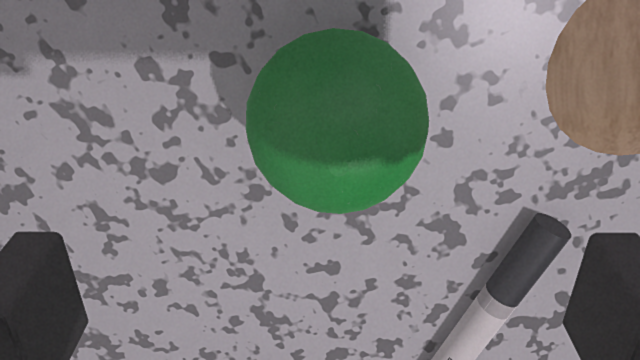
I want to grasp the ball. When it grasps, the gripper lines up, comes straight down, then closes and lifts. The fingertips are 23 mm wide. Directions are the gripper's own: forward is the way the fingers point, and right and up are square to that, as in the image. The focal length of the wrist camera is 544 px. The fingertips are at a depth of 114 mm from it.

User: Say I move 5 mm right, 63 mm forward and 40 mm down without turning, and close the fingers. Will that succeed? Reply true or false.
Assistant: false
